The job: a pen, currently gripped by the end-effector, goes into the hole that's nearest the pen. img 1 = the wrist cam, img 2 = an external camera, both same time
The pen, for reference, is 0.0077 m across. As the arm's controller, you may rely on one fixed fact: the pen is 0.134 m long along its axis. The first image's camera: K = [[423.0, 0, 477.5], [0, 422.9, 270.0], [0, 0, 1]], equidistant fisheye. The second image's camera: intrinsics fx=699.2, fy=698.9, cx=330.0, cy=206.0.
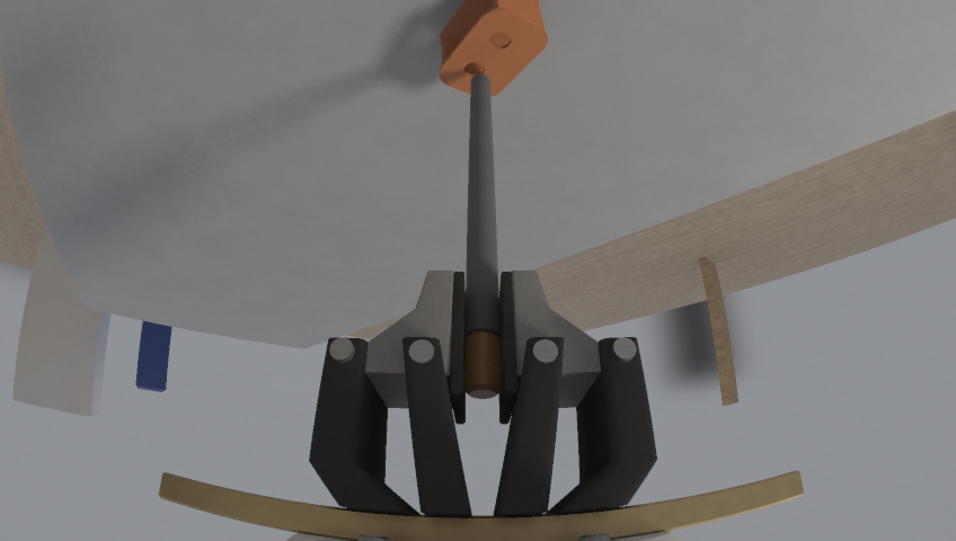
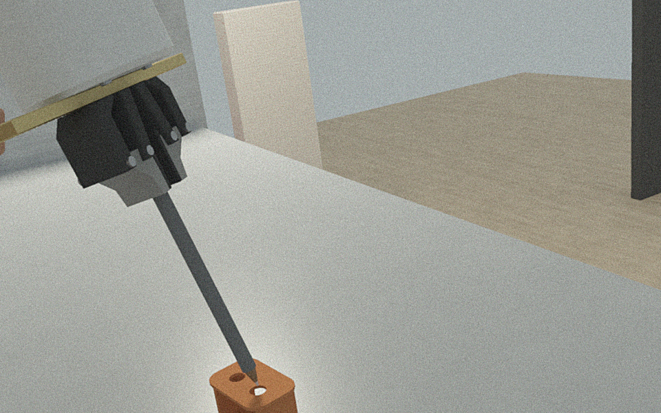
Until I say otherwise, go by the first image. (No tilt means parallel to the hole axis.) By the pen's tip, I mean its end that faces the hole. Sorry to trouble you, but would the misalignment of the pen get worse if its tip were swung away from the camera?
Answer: Yes
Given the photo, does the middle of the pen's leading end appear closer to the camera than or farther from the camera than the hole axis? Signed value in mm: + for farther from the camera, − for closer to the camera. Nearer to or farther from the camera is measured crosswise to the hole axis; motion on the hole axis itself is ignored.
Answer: -1
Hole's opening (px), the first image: (474,70)
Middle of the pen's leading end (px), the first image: (480,70)
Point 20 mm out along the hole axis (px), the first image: (476,103)
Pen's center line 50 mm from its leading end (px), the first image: (481,139)
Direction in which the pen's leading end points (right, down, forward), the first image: [0.00, -0.81, 0.59]
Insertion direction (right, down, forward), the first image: [-0.04, -0.94, 0.34]
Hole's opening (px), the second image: (257,390)
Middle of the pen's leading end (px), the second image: (257,385)
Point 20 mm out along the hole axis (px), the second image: (251,355)
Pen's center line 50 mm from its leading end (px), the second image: (215,301)
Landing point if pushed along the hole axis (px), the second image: (258,387)
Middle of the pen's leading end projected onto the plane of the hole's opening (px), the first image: (480,68)
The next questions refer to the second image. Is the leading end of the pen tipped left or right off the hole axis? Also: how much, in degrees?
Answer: Right, 15°
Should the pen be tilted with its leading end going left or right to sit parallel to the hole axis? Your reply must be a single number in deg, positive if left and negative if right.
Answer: 15
